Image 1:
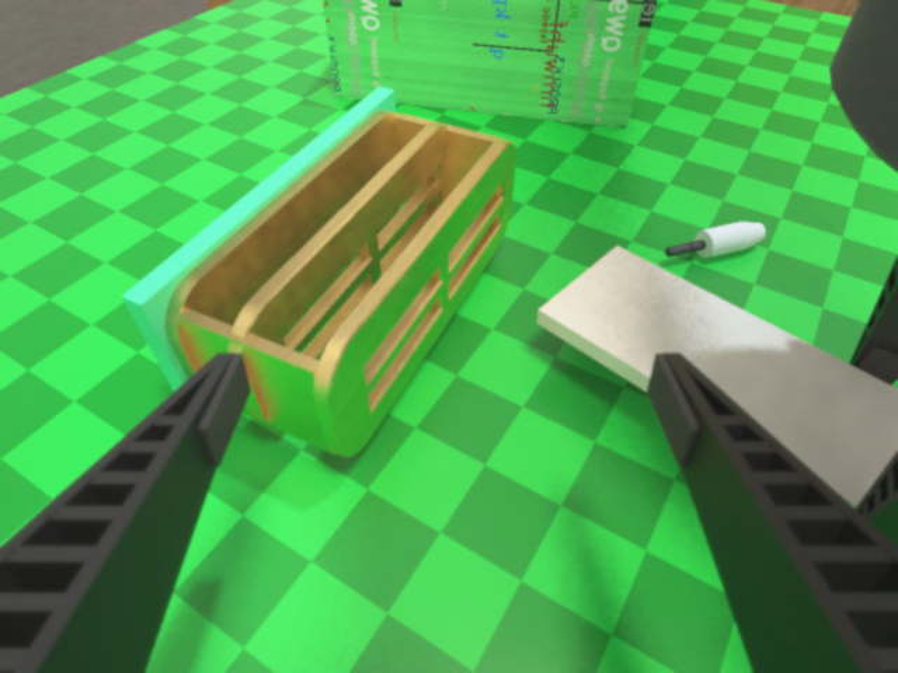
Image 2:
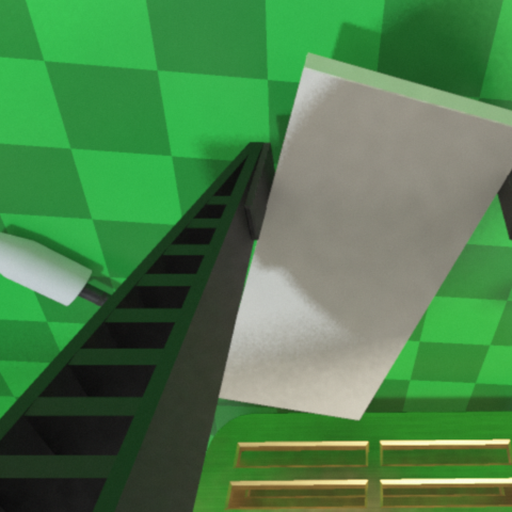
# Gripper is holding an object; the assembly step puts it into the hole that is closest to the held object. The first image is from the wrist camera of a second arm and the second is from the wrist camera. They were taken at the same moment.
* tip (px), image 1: (578, 282)
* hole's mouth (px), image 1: (477, 251)
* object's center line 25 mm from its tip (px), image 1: (656, 326)
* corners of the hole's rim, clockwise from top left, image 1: (502, 210), (500, 224), (449, 297), (449, 283)
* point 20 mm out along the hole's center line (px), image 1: (541, 271)
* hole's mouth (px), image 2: (301, 454)
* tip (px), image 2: (290, 399)
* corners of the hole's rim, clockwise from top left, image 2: (239, 445), (365, 444), (365, 463), (235, 465)
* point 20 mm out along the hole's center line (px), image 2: (295, 420)
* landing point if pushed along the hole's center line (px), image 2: (301, 454)
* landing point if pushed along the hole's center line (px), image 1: (477, 251)
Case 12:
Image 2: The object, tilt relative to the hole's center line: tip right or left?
left
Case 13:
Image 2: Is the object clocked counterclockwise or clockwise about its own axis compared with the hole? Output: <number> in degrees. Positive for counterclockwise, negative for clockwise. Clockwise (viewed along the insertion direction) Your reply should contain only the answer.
-0.5
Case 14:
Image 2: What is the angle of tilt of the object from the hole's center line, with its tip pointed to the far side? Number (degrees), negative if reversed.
6.4
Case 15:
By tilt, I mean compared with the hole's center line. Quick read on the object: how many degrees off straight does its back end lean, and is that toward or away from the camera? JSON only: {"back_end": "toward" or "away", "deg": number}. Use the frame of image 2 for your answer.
{"back_end": "toward", "deg": 6.4}
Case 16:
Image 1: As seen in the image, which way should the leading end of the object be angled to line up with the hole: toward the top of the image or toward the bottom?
bottom
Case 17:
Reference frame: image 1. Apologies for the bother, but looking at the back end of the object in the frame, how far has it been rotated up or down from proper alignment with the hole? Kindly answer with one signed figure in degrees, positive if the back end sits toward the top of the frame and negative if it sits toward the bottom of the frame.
-11.6°
